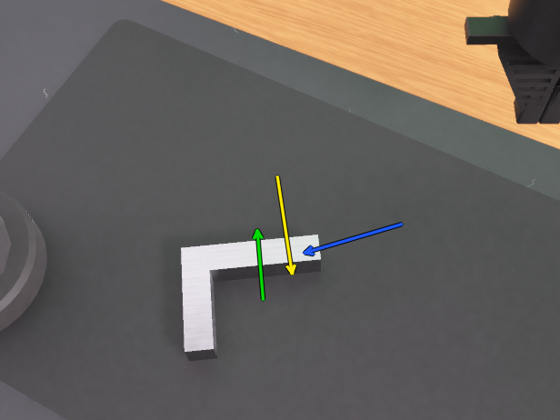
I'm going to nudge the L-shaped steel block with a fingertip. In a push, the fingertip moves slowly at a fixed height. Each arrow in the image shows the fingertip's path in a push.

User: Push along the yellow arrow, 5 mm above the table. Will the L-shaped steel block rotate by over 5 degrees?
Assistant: Yes.
